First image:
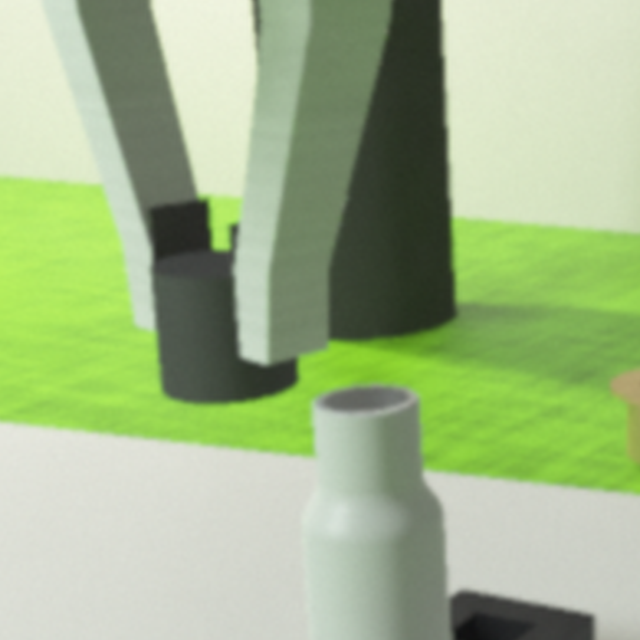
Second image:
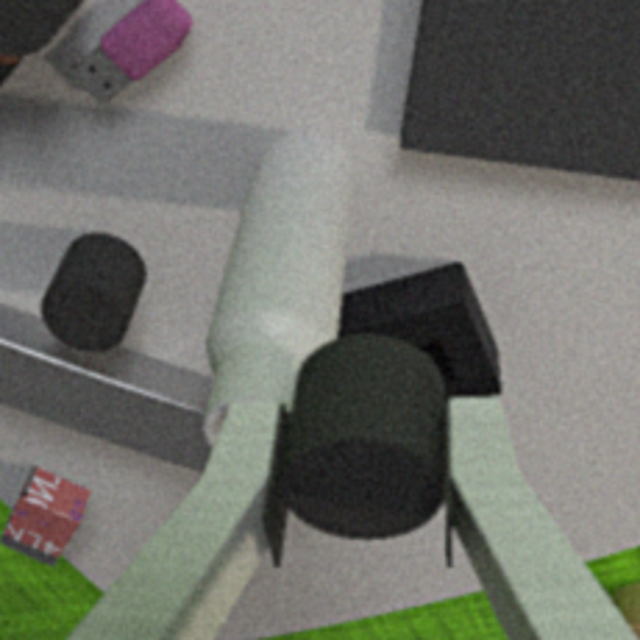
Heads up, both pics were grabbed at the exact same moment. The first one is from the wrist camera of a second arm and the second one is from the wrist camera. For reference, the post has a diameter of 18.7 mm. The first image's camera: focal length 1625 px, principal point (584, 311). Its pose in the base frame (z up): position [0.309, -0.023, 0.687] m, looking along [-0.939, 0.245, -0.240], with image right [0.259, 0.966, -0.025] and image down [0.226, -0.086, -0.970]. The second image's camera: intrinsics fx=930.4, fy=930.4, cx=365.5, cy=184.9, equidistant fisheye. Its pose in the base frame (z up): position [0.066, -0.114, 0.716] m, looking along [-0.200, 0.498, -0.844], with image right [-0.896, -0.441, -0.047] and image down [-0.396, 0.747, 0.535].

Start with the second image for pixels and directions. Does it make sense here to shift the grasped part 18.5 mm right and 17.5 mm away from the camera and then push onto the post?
No. That move goes the wrong way. Shift the grasped part 18.5 mm left and 17.5 mm away from the camera. Then guide it straight on.
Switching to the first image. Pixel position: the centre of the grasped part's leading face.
(231, 385)
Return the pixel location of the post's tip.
(366, 399)
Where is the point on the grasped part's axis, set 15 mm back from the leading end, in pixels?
(224, 304)
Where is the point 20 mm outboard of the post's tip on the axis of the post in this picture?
(359, 288)
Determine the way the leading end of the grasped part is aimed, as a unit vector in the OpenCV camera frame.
[0.03, 0.97, 0.24]
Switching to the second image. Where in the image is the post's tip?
(254, 436)
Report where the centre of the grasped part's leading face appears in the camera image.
(369, 387)
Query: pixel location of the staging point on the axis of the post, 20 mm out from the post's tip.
(238, 524)
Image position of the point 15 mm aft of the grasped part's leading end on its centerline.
(364, 455)
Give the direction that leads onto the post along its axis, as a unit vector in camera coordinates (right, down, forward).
[0.05, -0.53, 0.84]
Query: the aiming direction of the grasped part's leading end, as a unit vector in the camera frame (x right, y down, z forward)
[0.05, -0.53, 0.84]
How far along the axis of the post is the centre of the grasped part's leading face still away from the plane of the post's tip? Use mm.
1.4 mm
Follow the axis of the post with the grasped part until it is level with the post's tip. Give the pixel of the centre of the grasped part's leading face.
(369, 381)
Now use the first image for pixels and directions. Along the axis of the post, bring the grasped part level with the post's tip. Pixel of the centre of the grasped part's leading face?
(231, 393)
